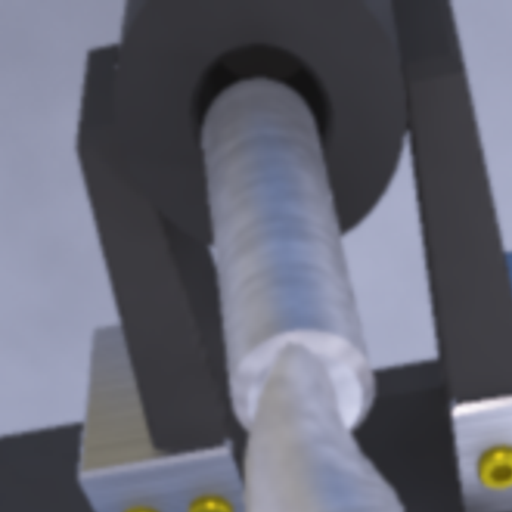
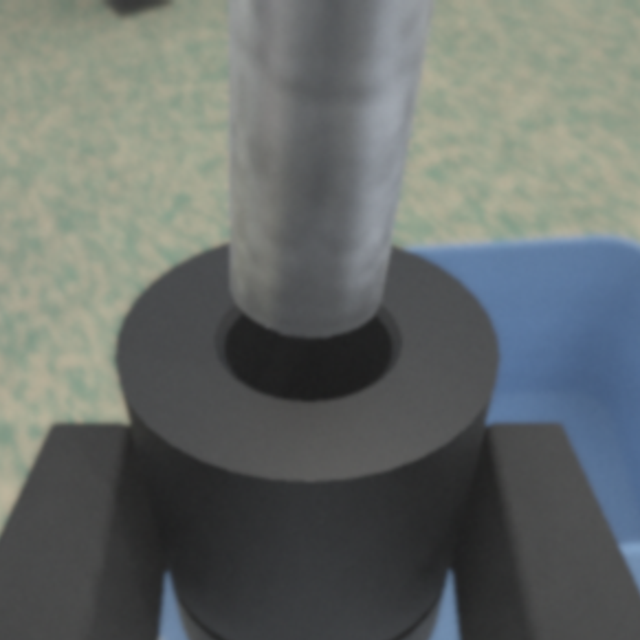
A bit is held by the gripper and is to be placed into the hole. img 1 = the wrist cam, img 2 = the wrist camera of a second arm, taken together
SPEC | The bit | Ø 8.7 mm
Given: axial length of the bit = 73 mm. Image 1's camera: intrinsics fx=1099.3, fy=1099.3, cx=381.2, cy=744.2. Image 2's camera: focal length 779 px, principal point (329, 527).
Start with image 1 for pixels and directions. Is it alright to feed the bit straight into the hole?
No. Tilt the bit's back end 4.7° to the left, pivoting on its leading end. Then slide it straight in.
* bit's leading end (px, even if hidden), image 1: (259, 134)
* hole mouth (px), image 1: (262, 121)
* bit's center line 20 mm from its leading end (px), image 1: (284, 281)
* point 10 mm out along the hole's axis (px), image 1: (263, 188)
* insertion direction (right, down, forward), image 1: [-0.07, -0.82, 0.57]
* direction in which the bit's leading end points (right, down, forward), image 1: [-0.15, -0.81, 0.57]
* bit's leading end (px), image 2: (305, 298)
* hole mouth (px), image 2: (308, 337)
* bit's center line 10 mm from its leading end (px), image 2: (320, 125)
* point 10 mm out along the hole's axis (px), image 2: (307, 177)
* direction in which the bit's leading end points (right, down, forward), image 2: [-0.10, 0.60, 0.79]
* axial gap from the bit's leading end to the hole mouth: 2.5 mm
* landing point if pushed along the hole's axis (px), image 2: (305, 334)
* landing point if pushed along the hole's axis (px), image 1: (259, 118)
